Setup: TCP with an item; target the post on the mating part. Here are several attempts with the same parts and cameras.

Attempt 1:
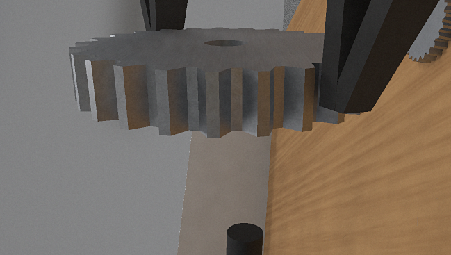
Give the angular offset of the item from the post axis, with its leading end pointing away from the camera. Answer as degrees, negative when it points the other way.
1
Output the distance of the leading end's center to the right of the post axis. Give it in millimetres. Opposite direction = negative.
-4.5
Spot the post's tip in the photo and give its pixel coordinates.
[245, 232]
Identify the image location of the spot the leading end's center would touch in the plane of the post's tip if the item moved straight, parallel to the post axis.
[222, 231]

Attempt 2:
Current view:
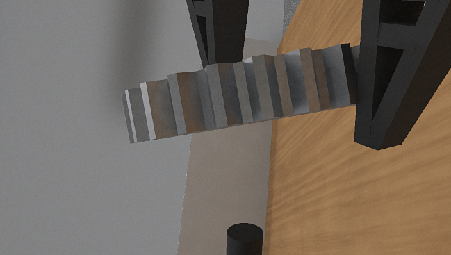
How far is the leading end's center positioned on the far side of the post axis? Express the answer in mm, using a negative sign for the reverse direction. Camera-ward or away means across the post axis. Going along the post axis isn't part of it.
1.9
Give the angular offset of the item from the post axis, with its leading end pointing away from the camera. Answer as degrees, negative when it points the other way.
-17
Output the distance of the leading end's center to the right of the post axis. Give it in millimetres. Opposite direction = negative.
3.1
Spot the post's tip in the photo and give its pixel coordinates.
[245, 232]
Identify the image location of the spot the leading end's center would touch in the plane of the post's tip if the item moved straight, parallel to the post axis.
[260, 227]

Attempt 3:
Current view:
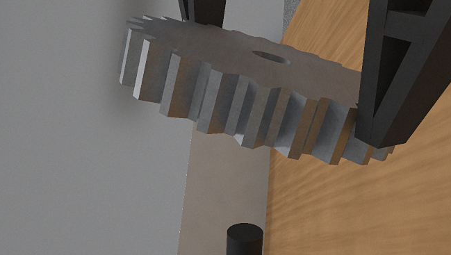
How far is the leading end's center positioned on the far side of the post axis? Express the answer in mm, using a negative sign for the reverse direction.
1.1
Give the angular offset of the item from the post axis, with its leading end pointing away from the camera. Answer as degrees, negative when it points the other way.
1
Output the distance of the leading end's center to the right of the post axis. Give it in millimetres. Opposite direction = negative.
1.3
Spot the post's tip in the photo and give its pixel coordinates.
[245, 232]
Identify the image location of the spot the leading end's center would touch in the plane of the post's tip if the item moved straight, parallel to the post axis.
[251, 229]

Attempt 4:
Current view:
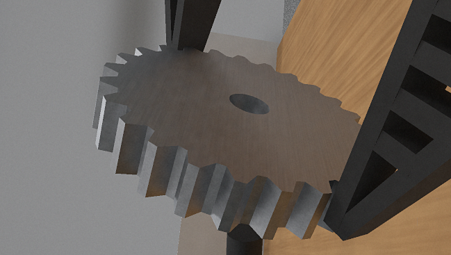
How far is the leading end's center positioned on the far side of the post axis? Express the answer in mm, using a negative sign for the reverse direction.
-0.6
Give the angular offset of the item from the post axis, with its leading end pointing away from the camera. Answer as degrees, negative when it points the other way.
9
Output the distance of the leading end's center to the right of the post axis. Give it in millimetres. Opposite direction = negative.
-2.4
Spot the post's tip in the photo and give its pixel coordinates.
[245, 232]
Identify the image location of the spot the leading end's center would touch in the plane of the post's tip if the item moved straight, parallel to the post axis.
[232, 233]

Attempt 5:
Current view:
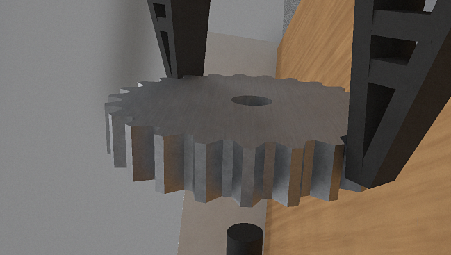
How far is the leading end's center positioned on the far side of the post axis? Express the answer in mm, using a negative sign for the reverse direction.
0.0
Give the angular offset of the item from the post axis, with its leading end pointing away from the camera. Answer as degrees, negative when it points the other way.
0
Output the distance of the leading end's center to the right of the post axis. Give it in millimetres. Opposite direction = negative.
0.0
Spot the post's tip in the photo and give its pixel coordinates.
[245, 232]
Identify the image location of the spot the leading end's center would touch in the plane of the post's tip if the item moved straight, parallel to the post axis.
[245, 232]

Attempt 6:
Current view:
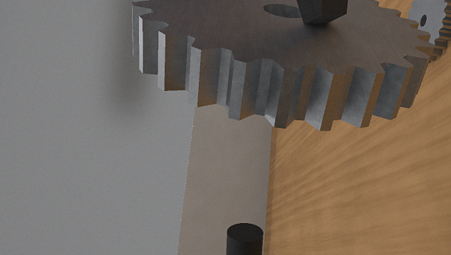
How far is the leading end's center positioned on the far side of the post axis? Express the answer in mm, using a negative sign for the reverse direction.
2.9
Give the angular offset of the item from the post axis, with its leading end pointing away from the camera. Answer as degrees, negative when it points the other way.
14
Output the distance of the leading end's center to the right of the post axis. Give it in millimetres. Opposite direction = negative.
4.1
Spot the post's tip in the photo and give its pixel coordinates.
[245, 232]
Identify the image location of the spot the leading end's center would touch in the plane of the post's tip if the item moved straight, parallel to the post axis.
[265, 225]

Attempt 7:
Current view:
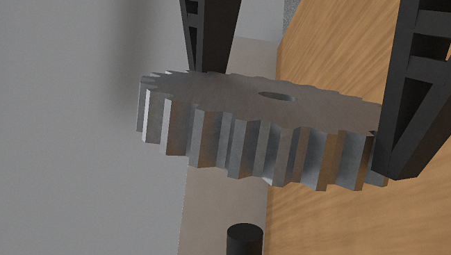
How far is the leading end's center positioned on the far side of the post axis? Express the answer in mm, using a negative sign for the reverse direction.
2.9
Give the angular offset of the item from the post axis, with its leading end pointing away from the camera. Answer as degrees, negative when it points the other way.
-4
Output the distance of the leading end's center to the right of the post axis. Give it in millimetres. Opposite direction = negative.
3.9
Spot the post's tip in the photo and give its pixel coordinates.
[245, 232]
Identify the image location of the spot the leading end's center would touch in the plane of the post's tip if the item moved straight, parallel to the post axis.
[265, 225]

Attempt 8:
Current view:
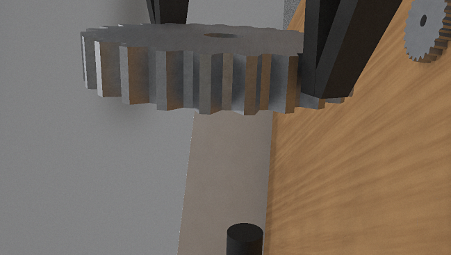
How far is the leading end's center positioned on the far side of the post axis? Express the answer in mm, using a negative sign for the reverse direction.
7.5
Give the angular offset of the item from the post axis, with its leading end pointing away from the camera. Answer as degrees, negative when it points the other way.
0
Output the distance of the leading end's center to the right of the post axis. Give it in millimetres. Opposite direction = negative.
-5.6
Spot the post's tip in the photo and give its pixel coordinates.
[245, 232]
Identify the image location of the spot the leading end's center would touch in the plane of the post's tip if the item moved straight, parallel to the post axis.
[218, 212]
